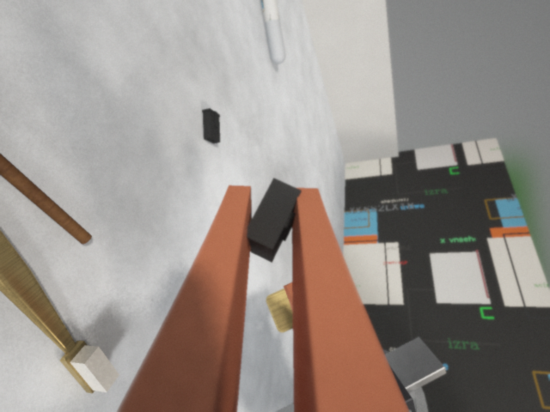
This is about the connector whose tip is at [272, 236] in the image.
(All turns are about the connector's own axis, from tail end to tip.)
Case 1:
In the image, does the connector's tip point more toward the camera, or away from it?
Away
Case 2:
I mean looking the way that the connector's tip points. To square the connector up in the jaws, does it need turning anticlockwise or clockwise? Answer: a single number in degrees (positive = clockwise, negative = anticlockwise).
-24.1
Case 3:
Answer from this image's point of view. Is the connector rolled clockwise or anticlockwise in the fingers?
Clockwise
